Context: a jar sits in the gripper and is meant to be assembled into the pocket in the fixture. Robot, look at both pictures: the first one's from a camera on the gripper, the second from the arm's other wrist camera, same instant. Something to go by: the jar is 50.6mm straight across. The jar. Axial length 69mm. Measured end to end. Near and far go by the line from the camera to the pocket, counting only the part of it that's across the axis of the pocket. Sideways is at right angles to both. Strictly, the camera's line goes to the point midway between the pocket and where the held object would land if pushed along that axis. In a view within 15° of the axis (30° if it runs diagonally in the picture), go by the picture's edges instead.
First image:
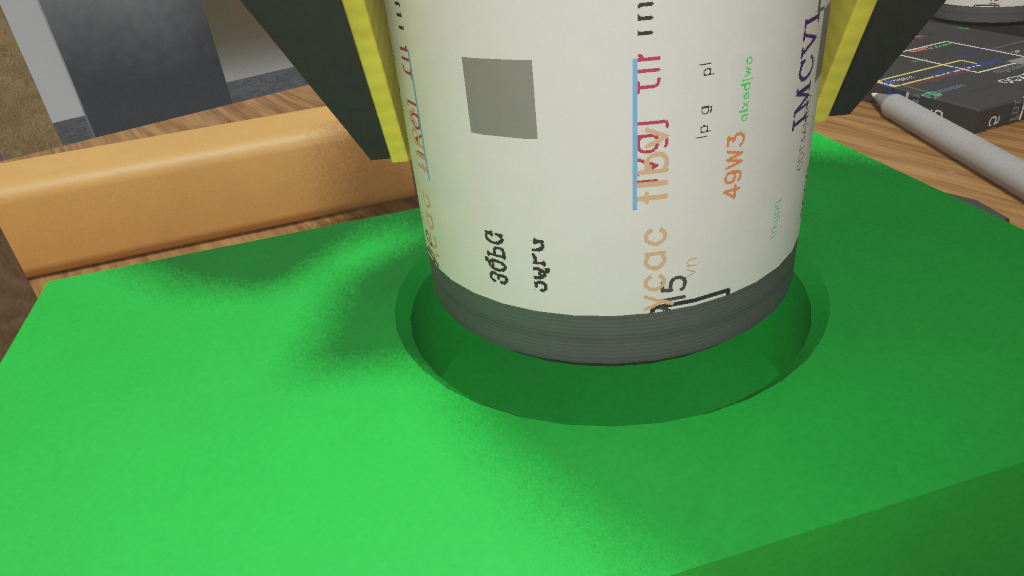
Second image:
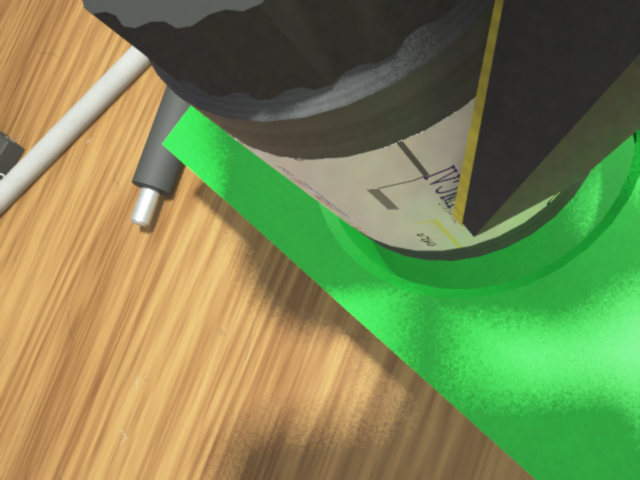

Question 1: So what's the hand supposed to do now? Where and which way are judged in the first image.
It's lined up and straight, so slide it straight in.
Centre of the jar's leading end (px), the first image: (606, 267)
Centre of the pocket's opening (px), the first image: (602, 281)
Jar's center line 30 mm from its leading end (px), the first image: (601, 58)
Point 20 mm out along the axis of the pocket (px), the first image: (599, 152)
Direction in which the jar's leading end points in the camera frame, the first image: [0.09, 0.85, 0.52]
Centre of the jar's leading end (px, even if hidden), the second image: (454, 129)
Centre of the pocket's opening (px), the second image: (462, 134)
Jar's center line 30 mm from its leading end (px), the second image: (399, 38)
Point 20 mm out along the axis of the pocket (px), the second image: (430, 80)
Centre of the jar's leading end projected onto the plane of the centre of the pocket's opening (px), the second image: (457, 134)
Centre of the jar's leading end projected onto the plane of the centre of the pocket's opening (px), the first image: (606, 278)

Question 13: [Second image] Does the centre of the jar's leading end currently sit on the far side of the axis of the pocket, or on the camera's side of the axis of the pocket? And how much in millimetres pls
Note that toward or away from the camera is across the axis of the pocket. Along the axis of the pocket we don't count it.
Far side, 0.6 mm

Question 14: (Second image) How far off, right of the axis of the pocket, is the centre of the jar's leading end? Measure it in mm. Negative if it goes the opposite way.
-0.7

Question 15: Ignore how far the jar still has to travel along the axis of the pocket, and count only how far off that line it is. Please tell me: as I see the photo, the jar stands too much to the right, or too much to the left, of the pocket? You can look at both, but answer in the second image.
Too much to the left
